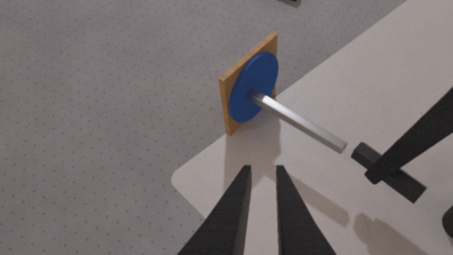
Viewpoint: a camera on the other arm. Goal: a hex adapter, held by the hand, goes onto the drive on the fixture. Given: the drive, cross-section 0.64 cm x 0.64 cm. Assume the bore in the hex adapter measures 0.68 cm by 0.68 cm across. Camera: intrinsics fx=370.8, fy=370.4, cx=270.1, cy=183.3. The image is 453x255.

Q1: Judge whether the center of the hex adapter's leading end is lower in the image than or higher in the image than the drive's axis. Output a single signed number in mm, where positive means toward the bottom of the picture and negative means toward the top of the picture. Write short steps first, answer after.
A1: Leading end at (356, 149), drive at (344, 148)
Gap along the axis ≈ 6.8 mm
Pushed straight on, it lands at (347, 143)
Its miss has a component of 5.9 px toward the top of the picture
Scale that way ≈ 1.62 px/mm
Offset = 5.9 / 1.62 = 3.6 mm
Answer: -3.6
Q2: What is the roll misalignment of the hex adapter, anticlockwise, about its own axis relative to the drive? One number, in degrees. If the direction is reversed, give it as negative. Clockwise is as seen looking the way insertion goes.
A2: -16
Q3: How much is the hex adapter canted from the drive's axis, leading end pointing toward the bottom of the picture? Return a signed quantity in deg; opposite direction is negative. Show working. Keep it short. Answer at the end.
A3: Leading end at (356, 149)
30 mm back along its center line: (396, 178)
If it were straight, that would be at (400, 174)
The difference has a component of 5.1 px toward the bottom of the picture
At about 1.7 px/mm, that's 5.1 / 1.7 = 3.0 mm
Its back end leans asin(3.0 / 30) = 6° that way, so its leading end points toward the top of the picture
Answer: -6
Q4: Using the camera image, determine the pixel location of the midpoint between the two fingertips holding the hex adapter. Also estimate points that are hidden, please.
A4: (372, 175)
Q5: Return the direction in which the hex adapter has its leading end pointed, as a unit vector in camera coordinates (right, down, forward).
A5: [-0.72, -0.61, 0.34]
